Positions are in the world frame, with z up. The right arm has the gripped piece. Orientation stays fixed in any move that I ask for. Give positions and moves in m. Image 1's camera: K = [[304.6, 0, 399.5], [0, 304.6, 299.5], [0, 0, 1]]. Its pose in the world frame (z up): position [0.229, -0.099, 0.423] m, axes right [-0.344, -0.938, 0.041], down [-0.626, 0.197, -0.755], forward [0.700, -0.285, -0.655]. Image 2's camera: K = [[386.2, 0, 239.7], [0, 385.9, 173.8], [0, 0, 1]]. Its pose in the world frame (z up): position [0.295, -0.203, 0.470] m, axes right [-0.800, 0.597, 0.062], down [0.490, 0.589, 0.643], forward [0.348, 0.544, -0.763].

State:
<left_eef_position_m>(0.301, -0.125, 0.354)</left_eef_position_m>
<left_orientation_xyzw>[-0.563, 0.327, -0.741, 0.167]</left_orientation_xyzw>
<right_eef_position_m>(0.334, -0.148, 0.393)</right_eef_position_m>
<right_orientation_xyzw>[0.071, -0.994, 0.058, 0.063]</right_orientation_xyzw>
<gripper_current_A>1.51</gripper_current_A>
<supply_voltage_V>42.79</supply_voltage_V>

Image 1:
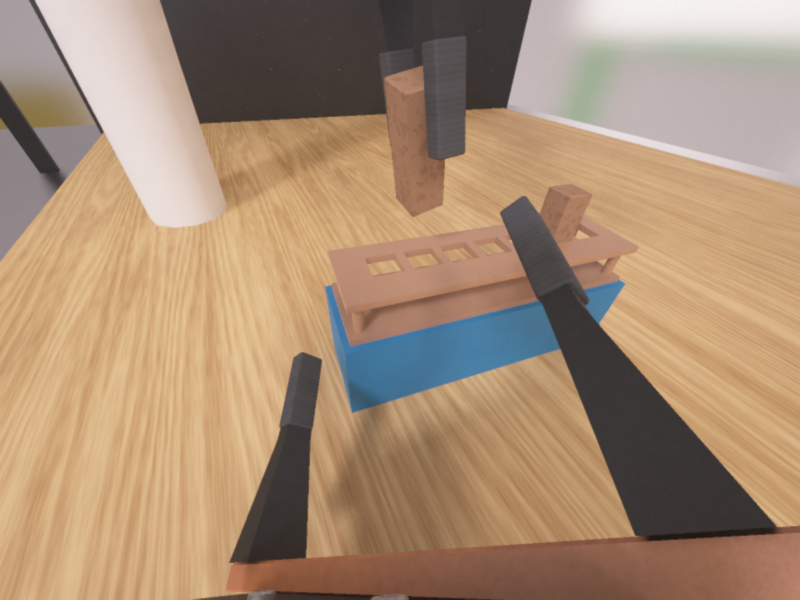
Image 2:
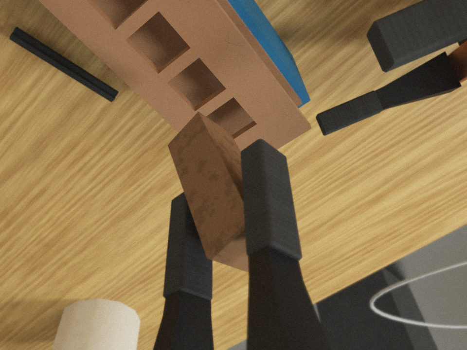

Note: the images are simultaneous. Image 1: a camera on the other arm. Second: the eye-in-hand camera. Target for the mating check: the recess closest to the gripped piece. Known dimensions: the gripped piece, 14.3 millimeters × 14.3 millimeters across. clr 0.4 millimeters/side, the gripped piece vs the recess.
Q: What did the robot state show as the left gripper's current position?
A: (0.301, -0.125, 0.354)
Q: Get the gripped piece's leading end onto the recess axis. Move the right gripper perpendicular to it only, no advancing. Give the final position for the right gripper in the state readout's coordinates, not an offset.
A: (0.333, -0.152, 0.393)
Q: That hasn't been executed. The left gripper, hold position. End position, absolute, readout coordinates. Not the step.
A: (0.301, -0.125, 0.354)
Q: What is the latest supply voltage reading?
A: 42.79 V
